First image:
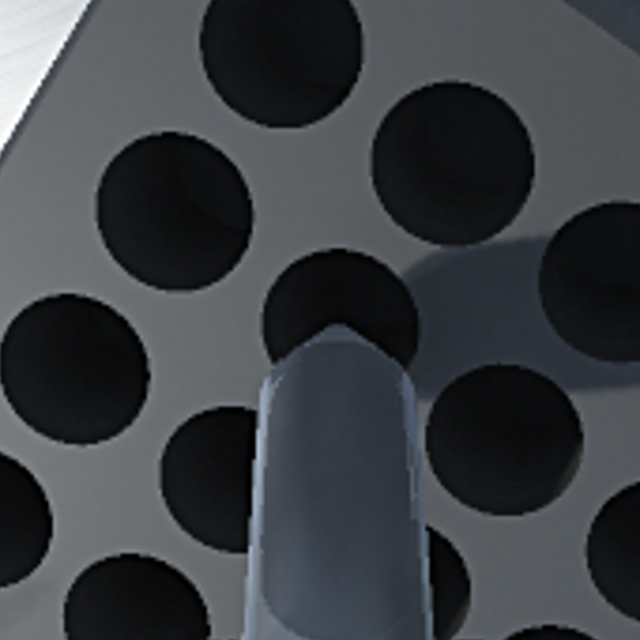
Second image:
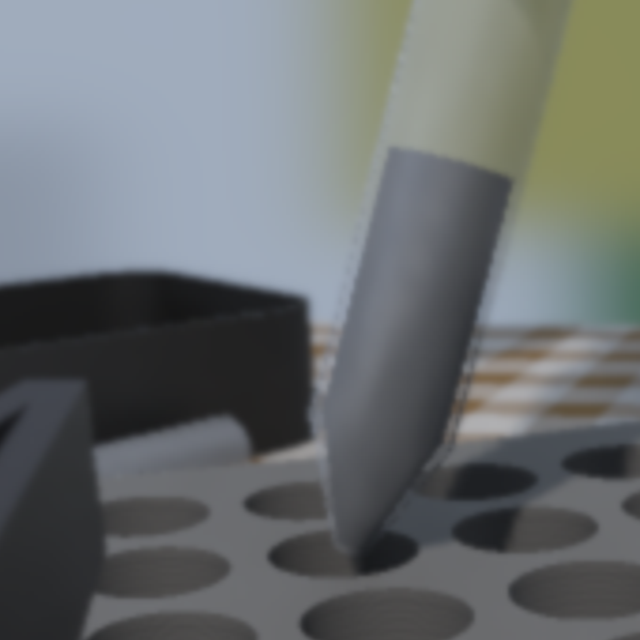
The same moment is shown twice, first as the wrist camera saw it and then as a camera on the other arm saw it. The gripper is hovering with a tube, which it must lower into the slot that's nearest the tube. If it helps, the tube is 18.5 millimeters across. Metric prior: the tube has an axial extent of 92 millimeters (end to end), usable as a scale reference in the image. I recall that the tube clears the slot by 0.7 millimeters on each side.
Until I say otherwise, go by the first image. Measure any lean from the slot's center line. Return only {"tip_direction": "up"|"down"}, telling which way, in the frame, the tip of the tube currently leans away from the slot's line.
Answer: {"tip_direction": "up"}

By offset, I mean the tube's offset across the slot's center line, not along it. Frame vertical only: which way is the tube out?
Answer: Toward the bottom

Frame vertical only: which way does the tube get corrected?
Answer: Toward the top

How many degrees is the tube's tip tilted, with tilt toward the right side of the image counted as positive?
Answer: -9°

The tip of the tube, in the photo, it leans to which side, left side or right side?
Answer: left

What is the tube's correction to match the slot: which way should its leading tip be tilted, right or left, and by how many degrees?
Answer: Right, 9 degrees
